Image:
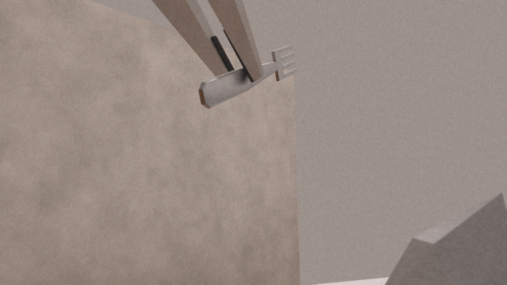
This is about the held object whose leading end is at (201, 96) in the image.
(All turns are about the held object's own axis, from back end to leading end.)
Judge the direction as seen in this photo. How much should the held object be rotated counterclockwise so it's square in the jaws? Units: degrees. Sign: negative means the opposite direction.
19
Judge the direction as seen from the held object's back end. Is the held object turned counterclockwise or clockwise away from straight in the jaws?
Counterclockwise
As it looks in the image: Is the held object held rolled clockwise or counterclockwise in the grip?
Clockwise
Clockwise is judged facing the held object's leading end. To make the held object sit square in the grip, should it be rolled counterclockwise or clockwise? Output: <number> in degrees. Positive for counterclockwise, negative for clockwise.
19
